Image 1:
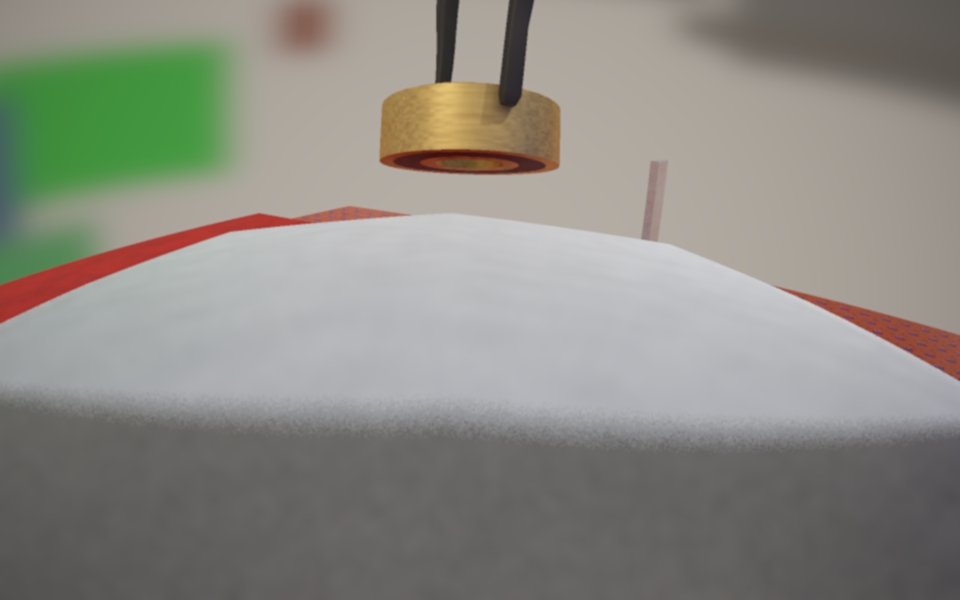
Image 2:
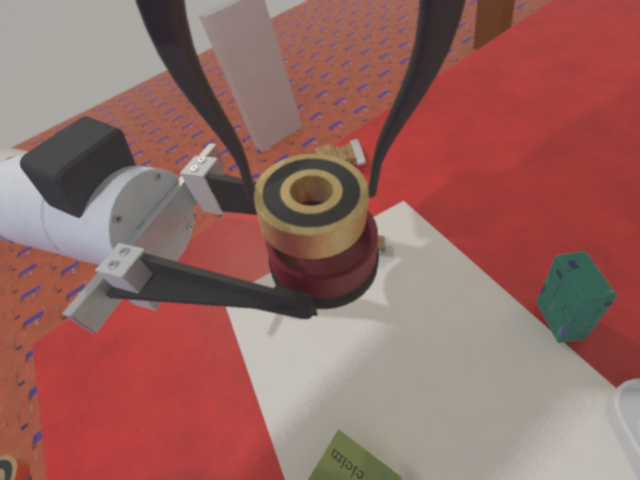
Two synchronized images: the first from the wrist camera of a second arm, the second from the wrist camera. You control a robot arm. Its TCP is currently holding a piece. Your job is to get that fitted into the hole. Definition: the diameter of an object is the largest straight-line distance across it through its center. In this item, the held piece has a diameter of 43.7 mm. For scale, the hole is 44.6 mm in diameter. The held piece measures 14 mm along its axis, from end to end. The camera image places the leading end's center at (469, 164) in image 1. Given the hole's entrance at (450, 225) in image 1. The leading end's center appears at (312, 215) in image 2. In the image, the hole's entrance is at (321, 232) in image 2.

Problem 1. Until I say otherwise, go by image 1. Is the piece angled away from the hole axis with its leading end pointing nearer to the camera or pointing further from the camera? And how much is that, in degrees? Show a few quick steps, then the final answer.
If it were straight, the piece would be seen about 95° from end-on
It's seen about 98° from end-on
Its tail end leans 98 - 95 = 3° further from the camera, so its leading end points nearer to the camera
Answer: nearer, 3°
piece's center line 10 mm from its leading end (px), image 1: (470, 124)
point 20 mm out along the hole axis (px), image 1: (453, 145)
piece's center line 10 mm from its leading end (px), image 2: (311, 197)
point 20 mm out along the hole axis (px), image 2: (318, 200)
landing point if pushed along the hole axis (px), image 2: (315, 238)
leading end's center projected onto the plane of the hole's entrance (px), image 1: (467, 226)
